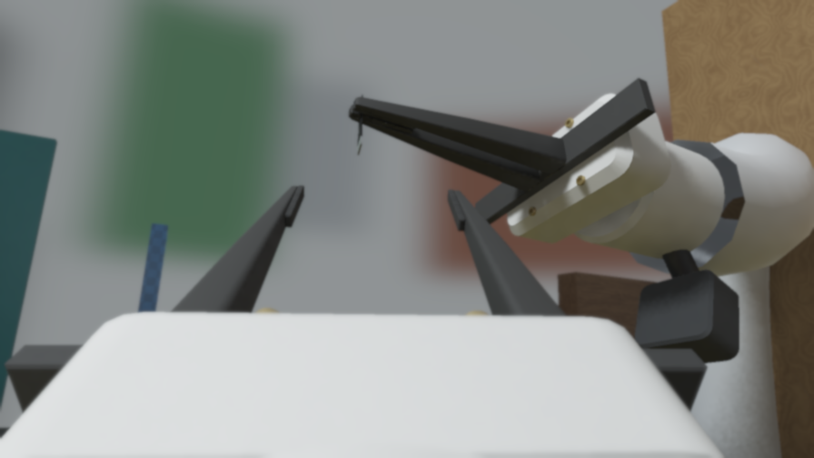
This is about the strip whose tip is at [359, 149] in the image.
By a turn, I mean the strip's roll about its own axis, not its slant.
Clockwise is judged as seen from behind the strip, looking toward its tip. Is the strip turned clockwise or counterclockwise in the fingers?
Clockwise

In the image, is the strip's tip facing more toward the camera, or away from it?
Toward
